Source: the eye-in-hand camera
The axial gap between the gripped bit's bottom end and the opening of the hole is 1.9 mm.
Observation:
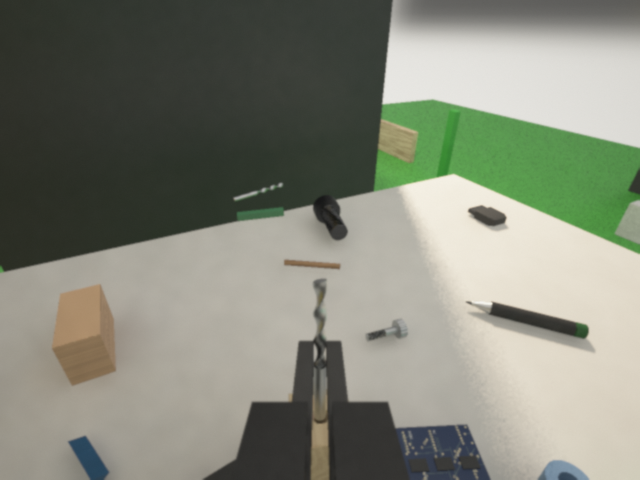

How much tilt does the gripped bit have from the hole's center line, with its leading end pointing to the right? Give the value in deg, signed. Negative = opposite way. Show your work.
Leading end at [319, 415]
50 mm back along its center line: [319, 339]
If it were straight, that would be at [321, 343]
The difference has a component of 1.7 px to the left
At about 2.4 px/mm, that's 1.7 / 2.4 = 0.7 mm
Its rear end leans asin(0.7 / 50) = 1° that way, so its leading end points to the right
Final answer: 1
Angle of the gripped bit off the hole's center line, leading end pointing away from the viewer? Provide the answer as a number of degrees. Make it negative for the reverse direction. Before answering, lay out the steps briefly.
Leading end at [319, 415]
50 mm back along its center line: [319, 339]
If it were straight, that would be at [321, 343]
The difference has a component of 3.5 px away from the viewer
At about 1.83 px/mm, that's 3.5 / 1.83 = 1.9 mm
Its rear end leans asin(1.9 / 50) = 2° that way, so its leading end points toward the viewer
Final answer: -2
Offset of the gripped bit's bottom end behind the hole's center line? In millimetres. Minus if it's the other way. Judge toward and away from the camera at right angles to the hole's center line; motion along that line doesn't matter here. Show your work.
Leading end at [319, 415], hole at [320, 416]
Gap along the axis ≈ 1.9 mm
Pushed straight in, it lands at [319, 418]
Its miss has a component of 2.0 px toward the viewer
Scale that way ≈ 1.92 px/mm
Offset = 2.0 / 1.92 = 1.0 mm
Final answer: -1.0
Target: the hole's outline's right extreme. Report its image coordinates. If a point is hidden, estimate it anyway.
[328, 416]
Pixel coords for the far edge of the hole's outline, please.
[320, 409]
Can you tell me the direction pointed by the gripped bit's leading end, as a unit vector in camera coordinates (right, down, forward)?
[0.00, 0.87, 0.48]
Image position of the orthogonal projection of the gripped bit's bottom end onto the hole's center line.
[320, 413]
